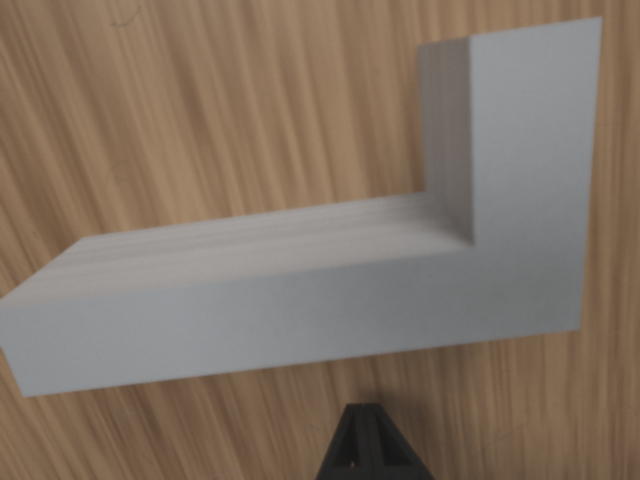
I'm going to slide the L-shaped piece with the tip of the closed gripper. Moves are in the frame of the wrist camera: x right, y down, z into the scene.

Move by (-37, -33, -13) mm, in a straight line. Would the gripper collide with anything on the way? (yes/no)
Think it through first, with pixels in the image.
Path of the gripper's tip: (362, 428) to (192, 299)
Height above the table: 13 mm to 13 mm
After 34 mm, a finger hits the L-shaped piece at (174, 377).
Answer: yes

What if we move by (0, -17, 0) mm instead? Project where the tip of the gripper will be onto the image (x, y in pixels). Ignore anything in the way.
(362, 358)
